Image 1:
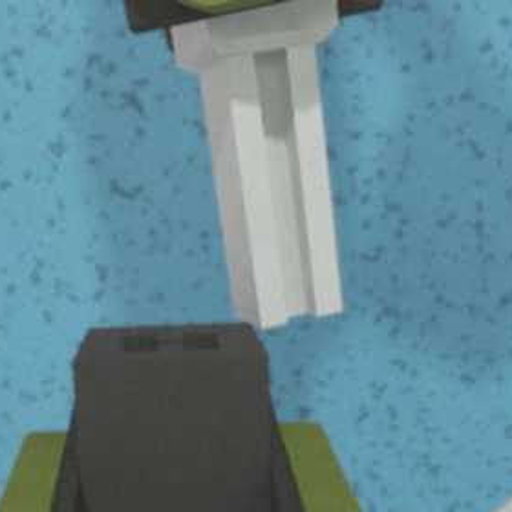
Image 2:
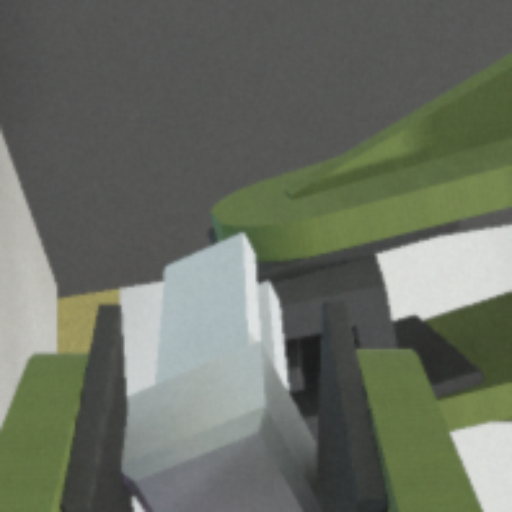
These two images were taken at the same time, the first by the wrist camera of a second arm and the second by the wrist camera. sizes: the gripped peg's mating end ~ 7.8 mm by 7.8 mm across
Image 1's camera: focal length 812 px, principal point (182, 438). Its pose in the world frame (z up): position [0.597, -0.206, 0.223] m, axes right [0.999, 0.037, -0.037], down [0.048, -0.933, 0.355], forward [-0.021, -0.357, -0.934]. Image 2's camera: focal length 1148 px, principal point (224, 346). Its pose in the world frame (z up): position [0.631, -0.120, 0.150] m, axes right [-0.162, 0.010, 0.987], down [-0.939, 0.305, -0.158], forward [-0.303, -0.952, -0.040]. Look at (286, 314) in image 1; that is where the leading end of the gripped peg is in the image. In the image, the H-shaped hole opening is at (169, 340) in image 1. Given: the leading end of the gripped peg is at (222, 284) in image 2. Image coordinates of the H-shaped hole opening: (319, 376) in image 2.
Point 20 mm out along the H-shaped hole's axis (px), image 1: (160, 90)
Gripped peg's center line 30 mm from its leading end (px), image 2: (225, 480)
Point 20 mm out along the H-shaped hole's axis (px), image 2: (332, 478)
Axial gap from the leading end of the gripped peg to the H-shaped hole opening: 1 mm
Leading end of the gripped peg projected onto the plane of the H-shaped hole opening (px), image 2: (222, 281)
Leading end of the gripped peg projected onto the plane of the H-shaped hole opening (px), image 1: (286, 322)
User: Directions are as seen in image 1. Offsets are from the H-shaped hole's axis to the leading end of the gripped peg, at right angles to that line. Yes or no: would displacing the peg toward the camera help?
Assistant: Yes
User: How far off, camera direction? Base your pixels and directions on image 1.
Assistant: 8 mm too far from the camera.
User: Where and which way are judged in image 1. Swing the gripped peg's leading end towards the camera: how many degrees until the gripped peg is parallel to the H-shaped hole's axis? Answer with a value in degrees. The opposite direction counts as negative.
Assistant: 1
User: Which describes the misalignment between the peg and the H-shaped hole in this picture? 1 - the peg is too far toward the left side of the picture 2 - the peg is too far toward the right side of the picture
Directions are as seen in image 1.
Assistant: 2
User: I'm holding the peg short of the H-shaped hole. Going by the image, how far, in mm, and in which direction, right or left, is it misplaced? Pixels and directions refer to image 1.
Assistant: 11 mm, right
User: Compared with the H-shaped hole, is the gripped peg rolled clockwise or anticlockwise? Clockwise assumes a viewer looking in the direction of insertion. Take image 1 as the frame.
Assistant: Anticlockwise
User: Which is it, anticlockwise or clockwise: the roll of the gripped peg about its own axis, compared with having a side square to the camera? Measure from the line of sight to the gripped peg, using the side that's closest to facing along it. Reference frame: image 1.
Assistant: Anticlockwise
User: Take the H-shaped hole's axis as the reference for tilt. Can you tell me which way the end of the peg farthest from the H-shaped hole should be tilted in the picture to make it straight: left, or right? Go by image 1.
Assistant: Right
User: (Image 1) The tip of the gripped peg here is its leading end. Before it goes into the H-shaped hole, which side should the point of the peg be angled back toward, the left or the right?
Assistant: It should be angled back toward the left.
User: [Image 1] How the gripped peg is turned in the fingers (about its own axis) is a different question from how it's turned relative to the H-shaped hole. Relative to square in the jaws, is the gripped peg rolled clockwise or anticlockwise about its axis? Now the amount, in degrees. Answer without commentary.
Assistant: Anticlockwise, 25 degrees
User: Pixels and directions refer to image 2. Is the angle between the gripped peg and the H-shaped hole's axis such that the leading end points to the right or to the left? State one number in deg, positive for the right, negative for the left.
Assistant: -2
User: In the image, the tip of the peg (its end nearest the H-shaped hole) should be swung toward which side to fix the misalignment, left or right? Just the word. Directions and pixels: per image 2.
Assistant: right
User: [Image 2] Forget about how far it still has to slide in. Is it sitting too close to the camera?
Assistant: Yes
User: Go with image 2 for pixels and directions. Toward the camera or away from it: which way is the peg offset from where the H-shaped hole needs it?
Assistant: Toward
